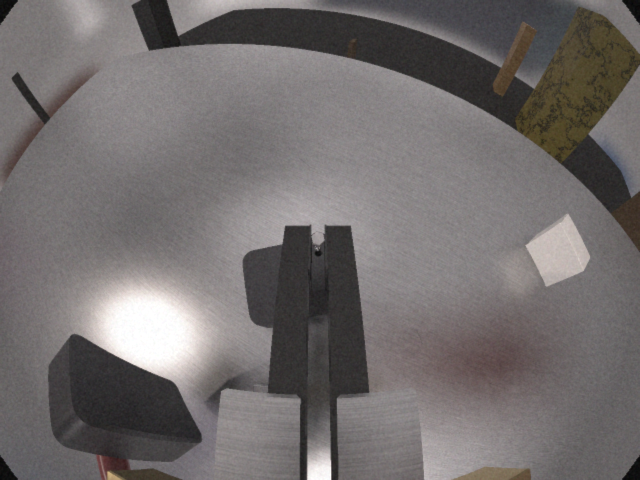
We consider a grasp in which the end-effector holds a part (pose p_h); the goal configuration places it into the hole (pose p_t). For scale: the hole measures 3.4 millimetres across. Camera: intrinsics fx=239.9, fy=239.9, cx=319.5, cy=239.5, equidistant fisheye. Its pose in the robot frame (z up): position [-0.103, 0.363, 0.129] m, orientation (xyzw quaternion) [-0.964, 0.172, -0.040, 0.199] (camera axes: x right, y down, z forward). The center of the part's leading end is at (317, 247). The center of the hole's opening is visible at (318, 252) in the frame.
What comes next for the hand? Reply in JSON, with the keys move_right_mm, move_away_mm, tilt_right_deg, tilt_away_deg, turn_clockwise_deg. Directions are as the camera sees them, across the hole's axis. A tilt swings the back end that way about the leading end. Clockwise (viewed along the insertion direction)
{"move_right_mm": 0.4, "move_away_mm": 3.6, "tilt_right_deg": 0, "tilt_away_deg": 13, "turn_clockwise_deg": 0}
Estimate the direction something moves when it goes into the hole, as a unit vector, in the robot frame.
[0.00, 0.00, -1.00]
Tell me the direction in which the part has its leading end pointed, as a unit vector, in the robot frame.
[0.07, 0.21, -0.98]
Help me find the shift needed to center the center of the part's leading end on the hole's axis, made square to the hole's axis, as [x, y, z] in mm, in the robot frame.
[1.6, 3.3, 0.0]
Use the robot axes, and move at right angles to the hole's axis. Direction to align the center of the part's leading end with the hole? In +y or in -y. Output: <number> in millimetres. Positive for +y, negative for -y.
3.3
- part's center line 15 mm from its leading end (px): (317, 240)
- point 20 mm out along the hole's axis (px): (318, 236)
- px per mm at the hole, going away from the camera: 1.9
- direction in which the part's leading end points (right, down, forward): [-0.02, 0.19, 0.98]
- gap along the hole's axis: 16.9 mm
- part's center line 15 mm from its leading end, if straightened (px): (317, 232)
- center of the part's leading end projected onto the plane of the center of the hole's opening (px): (317, 259)
